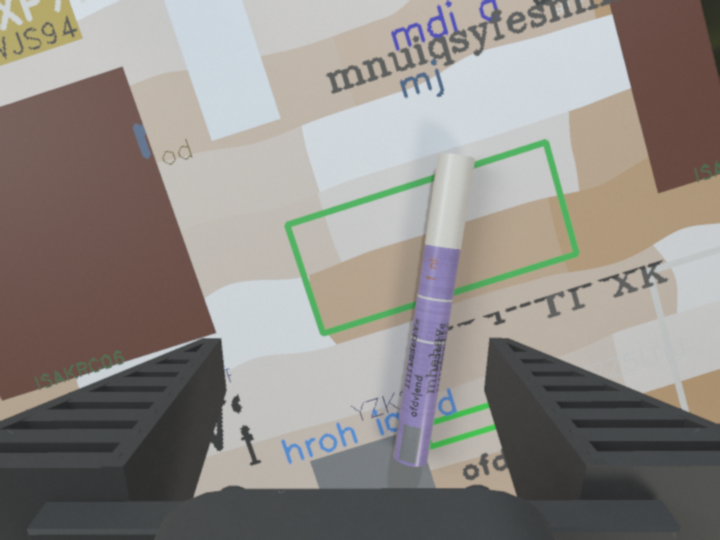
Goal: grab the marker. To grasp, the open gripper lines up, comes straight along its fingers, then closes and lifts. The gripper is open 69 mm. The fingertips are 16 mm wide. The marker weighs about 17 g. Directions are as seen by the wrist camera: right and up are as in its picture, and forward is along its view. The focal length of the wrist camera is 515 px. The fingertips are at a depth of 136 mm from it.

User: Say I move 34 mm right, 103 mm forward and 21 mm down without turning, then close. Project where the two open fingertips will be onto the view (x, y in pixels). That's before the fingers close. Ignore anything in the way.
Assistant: [356, 368] and [505, 368]

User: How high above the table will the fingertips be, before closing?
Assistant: 6 mm

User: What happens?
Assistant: It's held firmly, and lifts cleanly.

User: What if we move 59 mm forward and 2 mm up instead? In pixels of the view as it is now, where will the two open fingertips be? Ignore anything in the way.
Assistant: [265, 330] and [448, 330]

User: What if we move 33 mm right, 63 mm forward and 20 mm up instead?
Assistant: [352, 282] and [530, 282]
